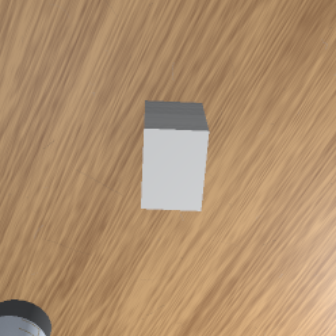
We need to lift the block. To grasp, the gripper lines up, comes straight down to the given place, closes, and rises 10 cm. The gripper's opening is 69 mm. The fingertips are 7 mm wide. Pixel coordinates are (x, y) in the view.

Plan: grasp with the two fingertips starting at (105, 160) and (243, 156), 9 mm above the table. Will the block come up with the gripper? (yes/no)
yes
